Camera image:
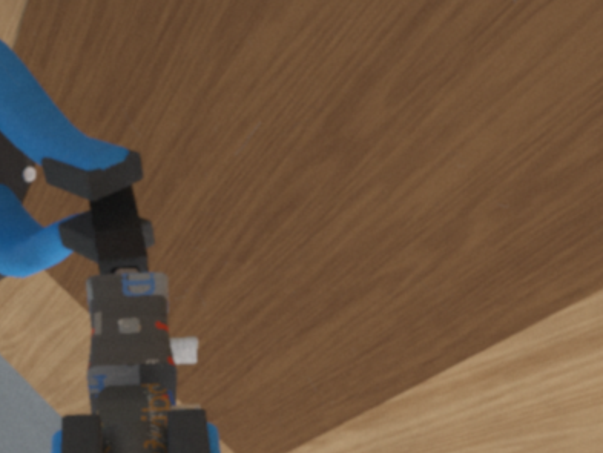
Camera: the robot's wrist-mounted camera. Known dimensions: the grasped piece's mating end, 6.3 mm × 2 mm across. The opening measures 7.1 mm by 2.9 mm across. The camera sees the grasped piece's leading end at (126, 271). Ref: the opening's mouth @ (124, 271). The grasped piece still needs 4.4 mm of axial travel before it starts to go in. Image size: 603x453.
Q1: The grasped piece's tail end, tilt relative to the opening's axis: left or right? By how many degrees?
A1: Left, 5°

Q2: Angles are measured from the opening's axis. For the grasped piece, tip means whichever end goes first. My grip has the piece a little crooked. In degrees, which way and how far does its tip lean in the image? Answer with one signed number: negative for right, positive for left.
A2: -5°

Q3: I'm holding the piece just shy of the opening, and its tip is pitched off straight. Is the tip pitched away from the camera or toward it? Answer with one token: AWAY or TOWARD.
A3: TOWARD

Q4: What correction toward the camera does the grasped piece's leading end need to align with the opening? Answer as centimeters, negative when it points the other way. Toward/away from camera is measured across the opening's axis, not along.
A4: -0.3

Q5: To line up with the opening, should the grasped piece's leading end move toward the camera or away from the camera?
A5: Away
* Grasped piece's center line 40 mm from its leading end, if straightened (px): (152, 407)
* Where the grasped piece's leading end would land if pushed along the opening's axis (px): (124, 259)
